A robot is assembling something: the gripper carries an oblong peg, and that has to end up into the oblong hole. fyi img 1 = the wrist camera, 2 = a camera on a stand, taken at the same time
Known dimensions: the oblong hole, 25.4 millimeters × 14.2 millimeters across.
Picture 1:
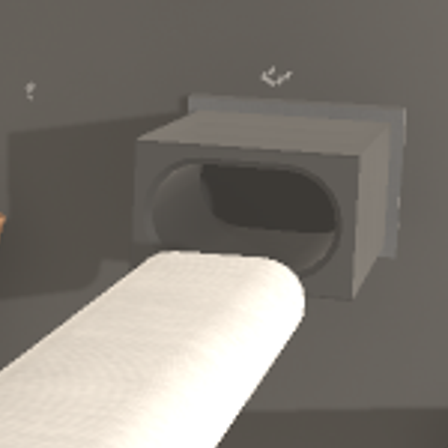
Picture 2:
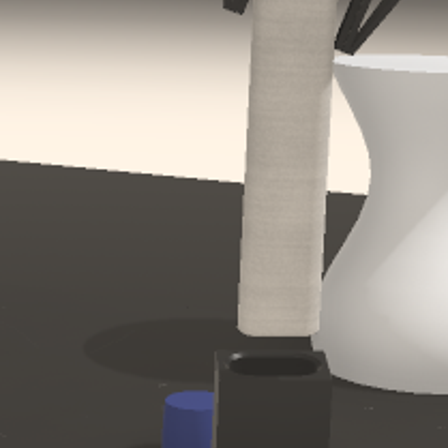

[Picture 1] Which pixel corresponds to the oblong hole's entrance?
(240, 219)

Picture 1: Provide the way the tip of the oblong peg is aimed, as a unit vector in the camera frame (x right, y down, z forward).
[0.32, -0.10, 0.94]

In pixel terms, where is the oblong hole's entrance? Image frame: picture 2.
(273, 363)

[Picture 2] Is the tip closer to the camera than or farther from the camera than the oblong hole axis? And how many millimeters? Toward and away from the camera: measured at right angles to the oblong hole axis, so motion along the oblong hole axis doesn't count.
7.8 mm closer

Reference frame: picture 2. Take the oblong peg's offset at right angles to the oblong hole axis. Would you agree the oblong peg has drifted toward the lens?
Yes

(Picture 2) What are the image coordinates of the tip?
(278, 329)

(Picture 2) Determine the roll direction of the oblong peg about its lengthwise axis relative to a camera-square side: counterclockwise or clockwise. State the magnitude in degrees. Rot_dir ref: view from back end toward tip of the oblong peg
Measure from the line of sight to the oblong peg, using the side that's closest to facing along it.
7 degrees counterclockwise

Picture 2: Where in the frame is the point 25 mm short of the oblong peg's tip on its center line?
(282, 240)

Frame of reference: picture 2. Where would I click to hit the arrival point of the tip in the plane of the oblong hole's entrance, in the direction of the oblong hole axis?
(275, 375)

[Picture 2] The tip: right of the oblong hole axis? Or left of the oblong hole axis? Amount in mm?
0.8 mm right

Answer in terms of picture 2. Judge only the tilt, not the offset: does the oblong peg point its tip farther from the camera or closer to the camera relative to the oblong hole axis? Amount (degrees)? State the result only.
0 degrees

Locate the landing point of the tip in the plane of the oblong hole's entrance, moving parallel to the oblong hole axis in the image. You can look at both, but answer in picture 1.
(238, 275)

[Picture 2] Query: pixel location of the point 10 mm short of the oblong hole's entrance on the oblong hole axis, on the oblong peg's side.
(275, 329)

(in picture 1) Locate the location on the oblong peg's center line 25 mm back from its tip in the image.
(173, 342)

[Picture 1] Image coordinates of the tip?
(218, 295)

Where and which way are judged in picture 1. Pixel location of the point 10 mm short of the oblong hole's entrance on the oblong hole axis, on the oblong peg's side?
(225, 231)
